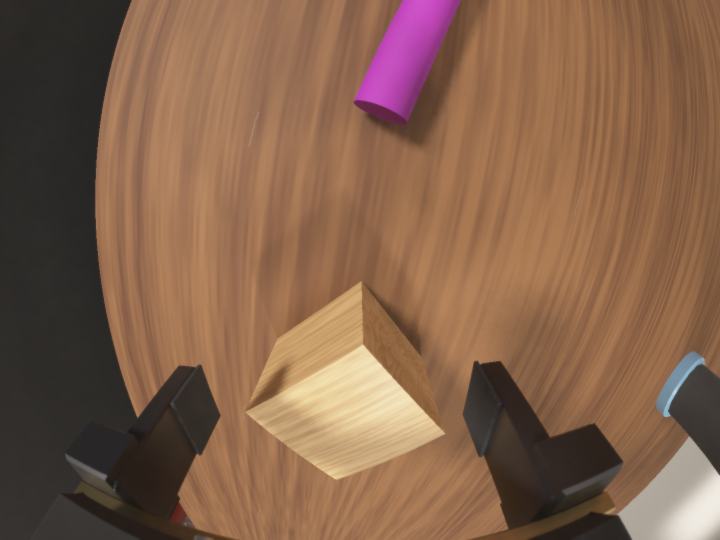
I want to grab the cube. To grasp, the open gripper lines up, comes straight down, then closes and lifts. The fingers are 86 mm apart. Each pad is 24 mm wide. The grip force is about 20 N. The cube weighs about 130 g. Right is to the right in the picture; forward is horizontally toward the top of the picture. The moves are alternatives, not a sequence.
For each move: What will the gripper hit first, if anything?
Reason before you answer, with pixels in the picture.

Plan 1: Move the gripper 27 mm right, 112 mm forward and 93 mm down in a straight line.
Path of the gripper's tip: (334, 398) to (394, 93)
Height above the table: 74 mm to -19 mm
After 118 mm, a finger hits the table at (297, 109).
Answer: The table

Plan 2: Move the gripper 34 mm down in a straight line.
Path of the gripper's tip: (334, 398) to (340, 341)
Height above the table: 74 mm to 40 mm
Nothing is in the way.
Answer: Nothing

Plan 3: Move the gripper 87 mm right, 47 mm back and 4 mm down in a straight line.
Path of the gripper's tip: (334, 398) to (528, 447)
Height above the table: 74 mm to 70 mm
Nothing is in the way.
Answer: Nothing

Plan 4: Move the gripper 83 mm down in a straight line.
Path of the gripper's tip: (334, 398) to (345, 295)
Height above the table: 74 mm to -9 mm
After 65 mm, the body of the gripper hits the cube at (334, 361).
Answer: The cube

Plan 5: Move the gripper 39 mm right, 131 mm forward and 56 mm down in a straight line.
Path of the gripper's tip: (334, 398) to (430, 38)
Height above the table: 74 mm to 18 mm
Nothing is in the way.
Answer: Nothing
